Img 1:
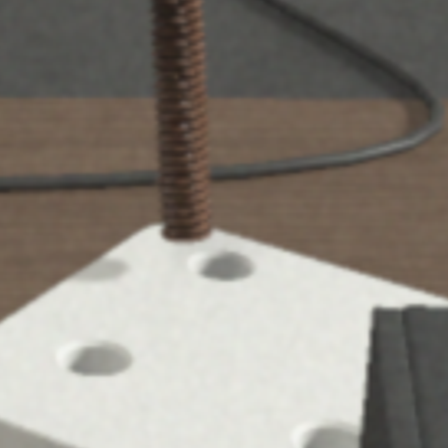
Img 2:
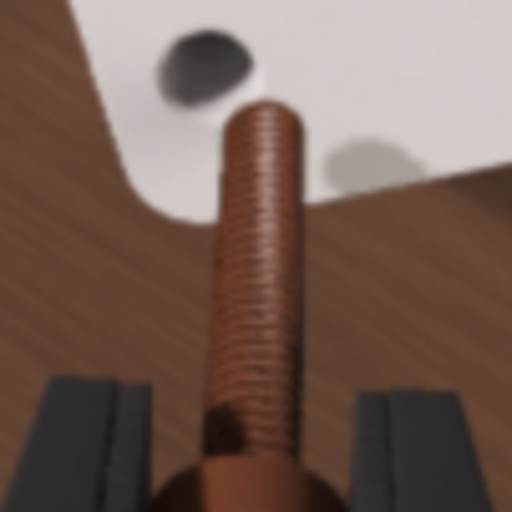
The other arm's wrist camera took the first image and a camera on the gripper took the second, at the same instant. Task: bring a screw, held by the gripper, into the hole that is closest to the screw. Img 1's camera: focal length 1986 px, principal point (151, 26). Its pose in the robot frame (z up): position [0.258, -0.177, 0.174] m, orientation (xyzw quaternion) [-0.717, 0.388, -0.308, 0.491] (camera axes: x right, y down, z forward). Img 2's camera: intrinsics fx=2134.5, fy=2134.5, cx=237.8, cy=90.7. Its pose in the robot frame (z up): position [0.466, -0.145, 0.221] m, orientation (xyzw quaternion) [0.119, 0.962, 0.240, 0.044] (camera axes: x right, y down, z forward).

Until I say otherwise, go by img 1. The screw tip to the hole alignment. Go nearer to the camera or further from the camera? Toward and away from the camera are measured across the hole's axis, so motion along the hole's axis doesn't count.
further
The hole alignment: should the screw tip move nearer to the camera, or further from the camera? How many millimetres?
further, 2.1 mm
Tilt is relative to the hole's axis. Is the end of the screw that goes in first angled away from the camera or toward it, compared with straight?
toward
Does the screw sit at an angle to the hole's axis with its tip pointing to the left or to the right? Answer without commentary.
right
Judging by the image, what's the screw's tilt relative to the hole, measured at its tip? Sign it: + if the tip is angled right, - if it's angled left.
7°
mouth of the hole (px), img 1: (221, 265)
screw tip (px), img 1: (186, 235)
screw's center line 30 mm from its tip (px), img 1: (177, 36)
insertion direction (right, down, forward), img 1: [-0.06, 0.94, 0.33]
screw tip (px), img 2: (264, 130)
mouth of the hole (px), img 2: (209, 76)
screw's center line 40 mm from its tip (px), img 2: (251, 453)
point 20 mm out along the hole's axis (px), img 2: (200, 185)
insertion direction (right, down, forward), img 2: [0.03, -0.47, 0.88]
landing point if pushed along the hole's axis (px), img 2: (265, 102)
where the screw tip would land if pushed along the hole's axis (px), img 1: (184, 268)
